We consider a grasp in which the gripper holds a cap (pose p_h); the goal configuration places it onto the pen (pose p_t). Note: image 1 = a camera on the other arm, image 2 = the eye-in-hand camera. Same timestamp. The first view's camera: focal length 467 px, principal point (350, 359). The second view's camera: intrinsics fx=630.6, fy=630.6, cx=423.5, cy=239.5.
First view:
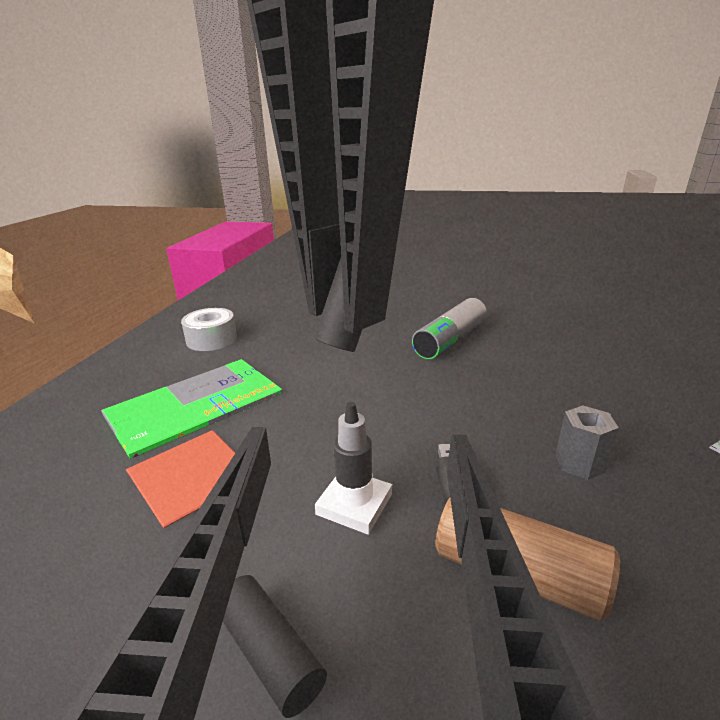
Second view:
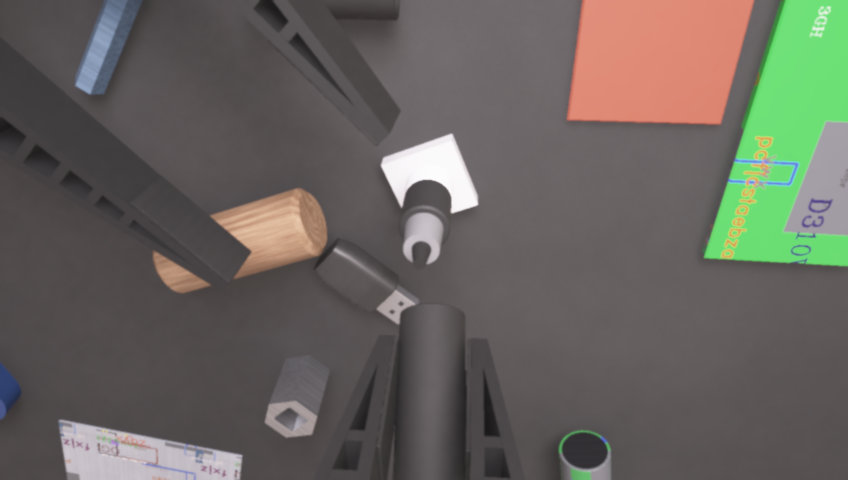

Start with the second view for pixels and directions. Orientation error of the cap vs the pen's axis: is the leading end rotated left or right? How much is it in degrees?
5° left
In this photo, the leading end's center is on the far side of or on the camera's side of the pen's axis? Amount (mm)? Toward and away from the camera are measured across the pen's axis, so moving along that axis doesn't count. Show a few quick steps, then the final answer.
The second view: leading end at (432, 315), pen at (419, 264)
The first view: leading end at (334, 344), pen at (350, 404)
Let g be the gap along the axis, d the offset away from the second view's camera, and s the offset to the right in the second view
s ≈ 4.7 mm
In the second view it looks 11.3 mm out along the axis: 0.57 g + 0.82 d - 0.02 s = 11.3
In the first view it looks 21.2 mm out along the axis: 0.83 g + 0.32 d + 0.46 s = 21.2
Solving: g = 24.0 mm, d = -2.8 mm
Answer: 2.8 mm to the camera's side
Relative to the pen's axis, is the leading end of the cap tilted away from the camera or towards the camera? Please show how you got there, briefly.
If it were straight, the cap would be seen about 39° from end-on
It's seen about 69° from end-on
Its tail end leans 69 - 39 = 30° away from the camera, so its leading end points towards the camera
Answer: towards
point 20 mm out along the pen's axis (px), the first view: (349, 357)
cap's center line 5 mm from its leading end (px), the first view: (338, 331)
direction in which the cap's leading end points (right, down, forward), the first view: [-0.32, 0.94, 0.11]
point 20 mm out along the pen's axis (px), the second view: (413, 311)
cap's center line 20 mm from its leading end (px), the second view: (430, 400)
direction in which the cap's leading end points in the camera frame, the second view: [0.02, -0.88, 0.47]
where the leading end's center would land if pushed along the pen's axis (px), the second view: (437, 257)
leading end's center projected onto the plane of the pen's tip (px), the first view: (337, 401)
